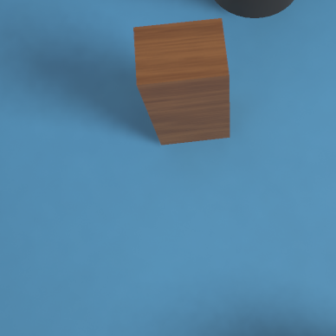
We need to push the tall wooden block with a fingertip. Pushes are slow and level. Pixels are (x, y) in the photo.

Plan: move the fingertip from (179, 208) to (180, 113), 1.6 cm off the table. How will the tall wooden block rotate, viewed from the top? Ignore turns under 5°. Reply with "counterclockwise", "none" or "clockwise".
clockwise
